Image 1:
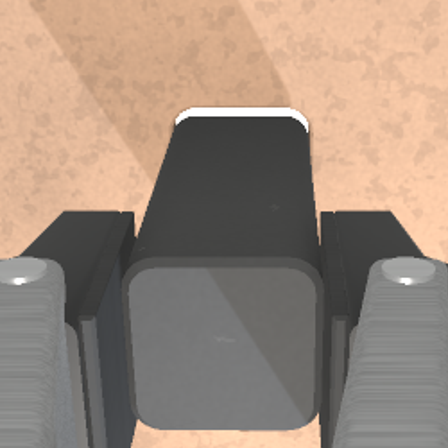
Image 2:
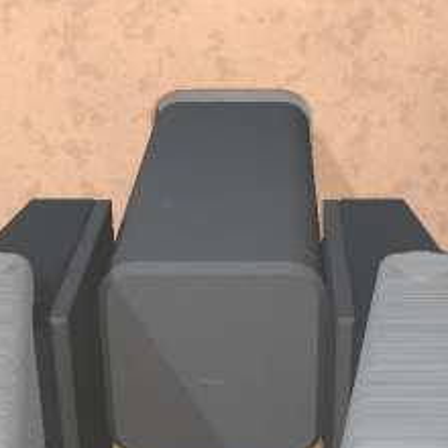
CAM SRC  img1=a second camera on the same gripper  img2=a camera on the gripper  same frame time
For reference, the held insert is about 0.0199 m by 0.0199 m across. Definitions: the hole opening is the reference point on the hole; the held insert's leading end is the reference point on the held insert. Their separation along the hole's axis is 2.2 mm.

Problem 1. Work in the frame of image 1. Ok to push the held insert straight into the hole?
Yes. It's lined up and straight, so guide it straight in.
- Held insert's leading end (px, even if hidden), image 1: (241, 179)
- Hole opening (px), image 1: (241, 175)
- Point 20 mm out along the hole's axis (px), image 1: (236, 223)
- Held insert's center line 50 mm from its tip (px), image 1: (225, 336)
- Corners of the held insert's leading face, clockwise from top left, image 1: (177, 119), (303, 119), (301, 236), (182, 236)
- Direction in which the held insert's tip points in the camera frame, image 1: [0.00, -0.44, 0.90]
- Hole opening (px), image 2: (233, 168)
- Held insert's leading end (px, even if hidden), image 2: (232, 173)
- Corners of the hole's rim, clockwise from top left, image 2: (153, 92), (310, 92), (308, 238), (160, 238)
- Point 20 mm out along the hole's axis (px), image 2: (227, 222)
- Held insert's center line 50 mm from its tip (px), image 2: (215, 351)
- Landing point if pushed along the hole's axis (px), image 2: (233, 168)
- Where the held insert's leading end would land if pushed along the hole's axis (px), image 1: (241, 175)
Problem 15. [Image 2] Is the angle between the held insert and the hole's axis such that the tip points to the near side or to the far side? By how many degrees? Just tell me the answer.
0°
